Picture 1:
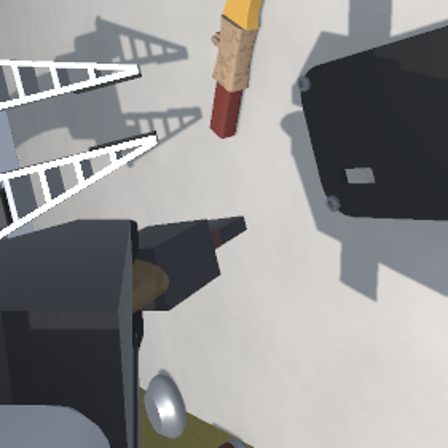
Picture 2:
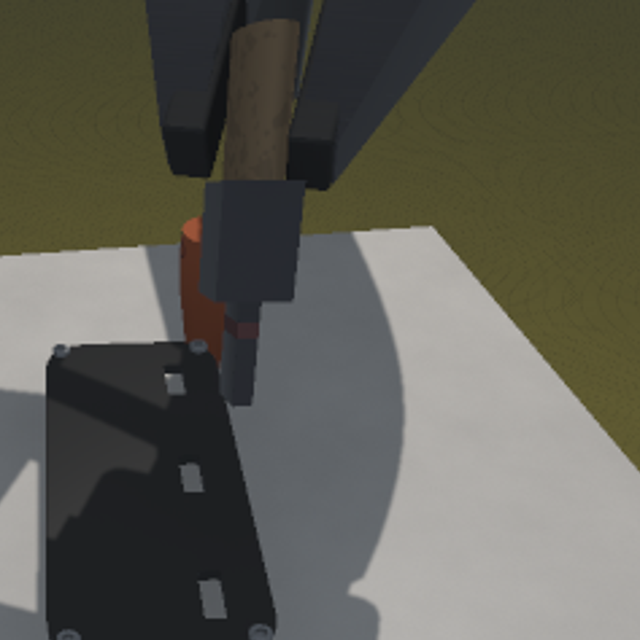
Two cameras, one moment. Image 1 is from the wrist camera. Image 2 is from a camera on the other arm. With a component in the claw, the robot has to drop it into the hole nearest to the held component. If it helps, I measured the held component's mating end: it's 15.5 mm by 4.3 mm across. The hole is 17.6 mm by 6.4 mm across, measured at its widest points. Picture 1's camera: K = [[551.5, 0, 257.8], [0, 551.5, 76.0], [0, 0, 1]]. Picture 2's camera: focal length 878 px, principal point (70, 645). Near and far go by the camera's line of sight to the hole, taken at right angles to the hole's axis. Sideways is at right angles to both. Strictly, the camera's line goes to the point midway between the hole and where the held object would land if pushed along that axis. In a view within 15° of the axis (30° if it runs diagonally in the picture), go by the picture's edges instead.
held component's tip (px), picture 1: (225, 224)
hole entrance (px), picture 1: (356, 177)
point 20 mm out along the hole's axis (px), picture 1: (316, 192)
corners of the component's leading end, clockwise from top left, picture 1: (205, 220), (243, 215), (246, 228), (209, 232)
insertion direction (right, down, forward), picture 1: [0.80, -0.16, 0.58]
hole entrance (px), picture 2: (213, 594)
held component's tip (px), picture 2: (235, 399)
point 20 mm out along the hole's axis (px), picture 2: (221, 537)
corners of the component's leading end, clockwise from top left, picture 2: (219, 392), (238, 392), (251, 406), (231, 406)
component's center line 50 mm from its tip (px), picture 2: (256, 127)
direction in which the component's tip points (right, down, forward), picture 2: [0.00, 0.89, 0.46]
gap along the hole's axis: 58.4 mm
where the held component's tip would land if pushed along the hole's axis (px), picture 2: (208, 590)
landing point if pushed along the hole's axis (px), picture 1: (358, 174)

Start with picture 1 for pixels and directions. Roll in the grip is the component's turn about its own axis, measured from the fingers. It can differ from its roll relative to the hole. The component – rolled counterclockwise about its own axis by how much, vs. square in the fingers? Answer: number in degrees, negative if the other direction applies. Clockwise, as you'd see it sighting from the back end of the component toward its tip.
21

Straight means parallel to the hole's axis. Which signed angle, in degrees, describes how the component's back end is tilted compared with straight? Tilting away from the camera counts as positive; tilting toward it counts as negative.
-21°

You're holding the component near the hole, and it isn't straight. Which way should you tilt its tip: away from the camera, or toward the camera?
toward

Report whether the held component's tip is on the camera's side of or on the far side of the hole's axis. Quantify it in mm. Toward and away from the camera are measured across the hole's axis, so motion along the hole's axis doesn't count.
camera's side, 1.6 mm

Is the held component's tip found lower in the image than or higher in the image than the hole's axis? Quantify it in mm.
higher, 0.8 mm

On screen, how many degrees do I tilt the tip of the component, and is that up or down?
6°, down

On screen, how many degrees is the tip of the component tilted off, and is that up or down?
6°, up
